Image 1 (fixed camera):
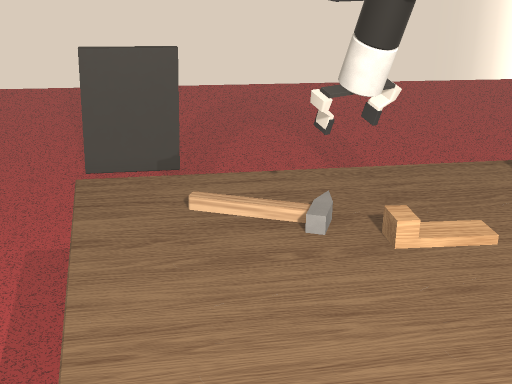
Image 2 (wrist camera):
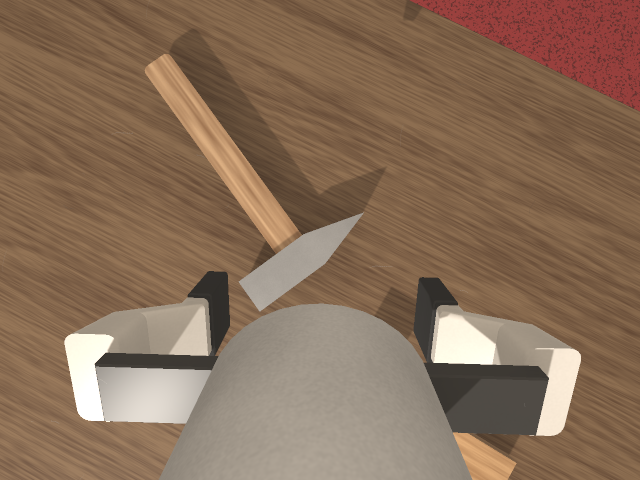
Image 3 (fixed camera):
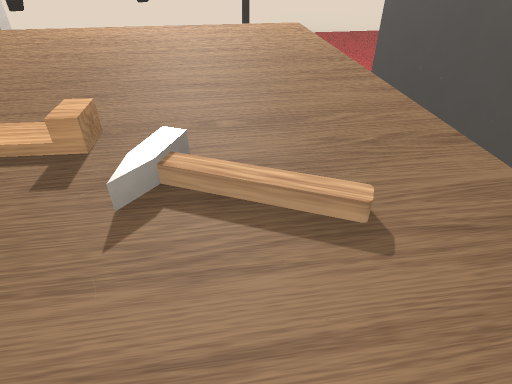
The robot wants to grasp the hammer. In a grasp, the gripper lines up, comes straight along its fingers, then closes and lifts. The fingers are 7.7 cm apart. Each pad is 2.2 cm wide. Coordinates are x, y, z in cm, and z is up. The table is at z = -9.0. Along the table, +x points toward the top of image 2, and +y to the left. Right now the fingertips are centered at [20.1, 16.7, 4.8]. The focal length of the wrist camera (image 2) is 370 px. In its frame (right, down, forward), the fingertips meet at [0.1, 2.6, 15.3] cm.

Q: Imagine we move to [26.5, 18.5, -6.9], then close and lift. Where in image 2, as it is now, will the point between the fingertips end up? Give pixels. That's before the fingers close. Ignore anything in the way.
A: [298, 199]

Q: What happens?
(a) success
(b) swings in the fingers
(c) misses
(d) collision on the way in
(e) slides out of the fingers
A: d

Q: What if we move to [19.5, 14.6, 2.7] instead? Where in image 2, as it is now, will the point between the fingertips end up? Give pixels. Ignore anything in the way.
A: [368, 311]

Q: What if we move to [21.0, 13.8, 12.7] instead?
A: [465, 299]

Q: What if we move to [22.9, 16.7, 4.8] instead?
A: [322, 236]

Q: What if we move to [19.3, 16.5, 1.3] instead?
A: [327, 312]
